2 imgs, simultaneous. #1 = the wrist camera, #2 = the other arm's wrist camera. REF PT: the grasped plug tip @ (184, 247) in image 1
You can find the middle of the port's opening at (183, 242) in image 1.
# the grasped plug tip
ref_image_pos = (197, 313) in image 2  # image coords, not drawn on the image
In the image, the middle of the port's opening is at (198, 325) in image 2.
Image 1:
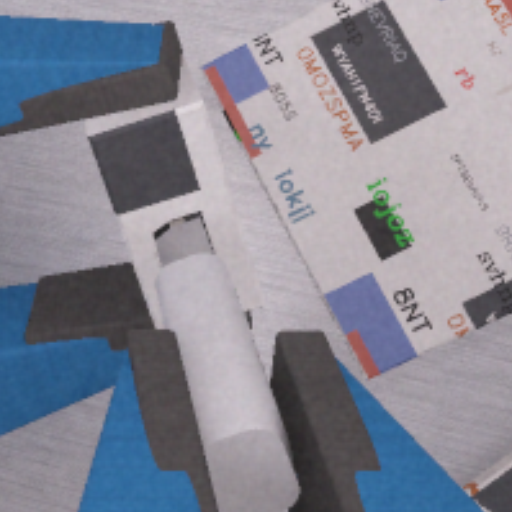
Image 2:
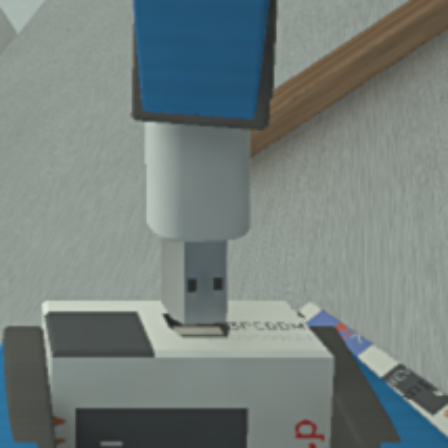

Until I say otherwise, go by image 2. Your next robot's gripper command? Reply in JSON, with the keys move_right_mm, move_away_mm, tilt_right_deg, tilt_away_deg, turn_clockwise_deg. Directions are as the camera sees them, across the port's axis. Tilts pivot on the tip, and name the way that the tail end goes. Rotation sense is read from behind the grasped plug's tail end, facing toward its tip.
{"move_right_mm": 0.2, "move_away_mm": 0.0, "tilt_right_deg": 2, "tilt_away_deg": 1, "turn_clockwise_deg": 3}

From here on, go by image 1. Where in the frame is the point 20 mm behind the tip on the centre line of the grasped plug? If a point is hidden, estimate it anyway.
(208, 330)

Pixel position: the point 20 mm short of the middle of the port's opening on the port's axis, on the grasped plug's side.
(210, 327)

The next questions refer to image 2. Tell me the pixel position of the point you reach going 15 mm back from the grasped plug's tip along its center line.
(197, 207)

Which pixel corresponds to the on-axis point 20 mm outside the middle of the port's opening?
(202, 182)

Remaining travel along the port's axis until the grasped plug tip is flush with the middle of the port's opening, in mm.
1.6 mm

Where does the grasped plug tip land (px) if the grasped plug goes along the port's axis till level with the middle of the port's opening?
(196, 325)

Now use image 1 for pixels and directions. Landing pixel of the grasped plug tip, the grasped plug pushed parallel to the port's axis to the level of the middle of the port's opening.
(182, 241)

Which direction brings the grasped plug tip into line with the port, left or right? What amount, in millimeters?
0.0 mm
